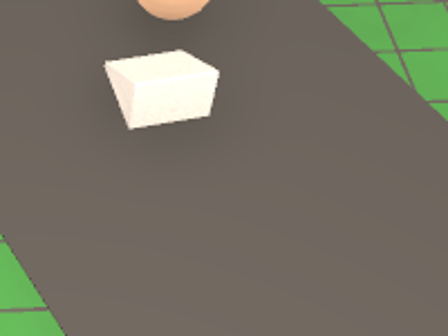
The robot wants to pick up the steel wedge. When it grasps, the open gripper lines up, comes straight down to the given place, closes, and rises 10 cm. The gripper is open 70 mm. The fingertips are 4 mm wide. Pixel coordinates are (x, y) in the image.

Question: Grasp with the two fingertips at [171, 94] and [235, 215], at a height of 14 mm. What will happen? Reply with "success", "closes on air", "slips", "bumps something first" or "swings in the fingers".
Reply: bumps something first
